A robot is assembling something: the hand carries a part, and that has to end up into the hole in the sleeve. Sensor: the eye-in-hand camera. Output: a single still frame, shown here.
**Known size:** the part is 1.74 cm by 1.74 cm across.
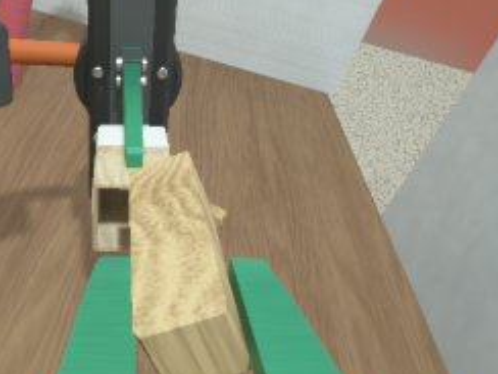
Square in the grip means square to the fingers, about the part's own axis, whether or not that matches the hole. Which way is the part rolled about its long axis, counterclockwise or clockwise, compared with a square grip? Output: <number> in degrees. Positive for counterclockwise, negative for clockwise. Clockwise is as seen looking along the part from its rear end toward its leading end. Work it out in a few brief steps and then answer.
Across its leading end, its midline runs from [143, 193] to [194, 175]
Square in the fingers, that would run from [141, 183] to [195, 184]
So it's rolled about 24° counterclockwise
So: 24
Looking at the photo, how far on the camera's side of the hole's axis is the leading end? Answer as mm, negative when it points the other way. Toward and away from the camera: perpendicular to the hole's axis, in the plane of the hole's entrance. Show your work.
Leading end at [168, 184], hole at [133, 219]
Gap along the axis ≈ 7.3 mm
Pushed straight in, it lands at [166, 171]
Its miss has a component of 45.5 px toward the camera
Scale that way ≈ 2.75 px/mm
Offset = 45.5 / 2.75 = 16.5 mm
So: 16.5
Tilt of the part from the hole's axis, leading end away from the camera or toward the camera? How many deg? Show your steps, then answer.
If it were straight, the part would be seen about 32° from end-on
It's seen about 32° from end-on
Its rear end leans 32 - 32 = 0°
So: 0°
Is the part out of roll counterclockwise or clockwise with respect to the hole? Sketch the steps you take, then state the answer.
Across its leading end, its midline runs from [143, 193] to [194, 175]
Matched to the hole, that would run from [141, 183] to [195, 184]
So it's rolled about 24° counterclockwise
So: Counterclockwise
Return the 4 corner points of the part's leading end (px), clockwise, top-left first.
[133, 171], [185, 152], [203, 196], [153, 213]
